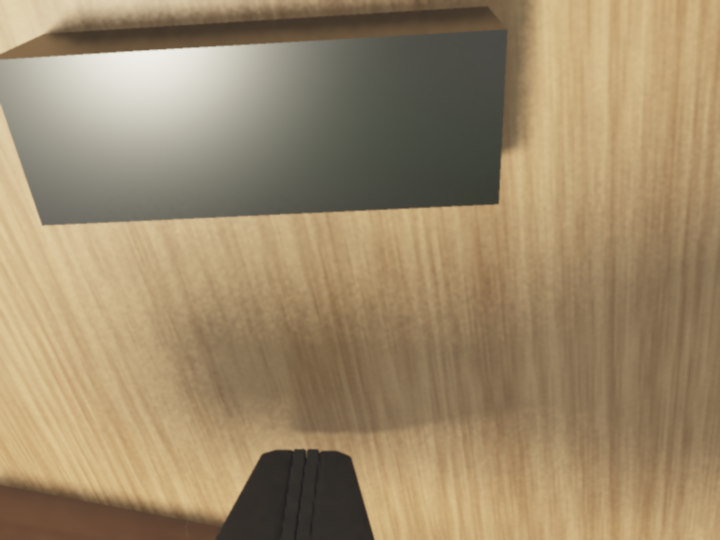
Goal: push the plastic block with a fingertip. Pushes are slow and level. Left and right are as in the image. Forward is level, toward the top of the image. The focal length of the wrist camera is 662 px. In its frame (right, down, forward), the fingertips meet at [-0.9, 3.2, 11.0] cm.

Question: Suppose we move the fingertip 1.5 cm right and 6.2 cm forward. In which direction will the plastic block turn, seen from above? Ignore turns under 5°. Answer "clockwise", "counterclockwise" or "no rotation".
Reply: counterclockwise

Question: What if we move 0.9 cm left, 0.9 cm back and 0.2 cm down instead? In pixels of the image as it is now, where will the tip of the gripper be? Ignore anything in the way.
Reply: [257, 487]

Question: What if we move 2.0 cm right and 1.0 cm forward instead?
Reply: [429, 419]
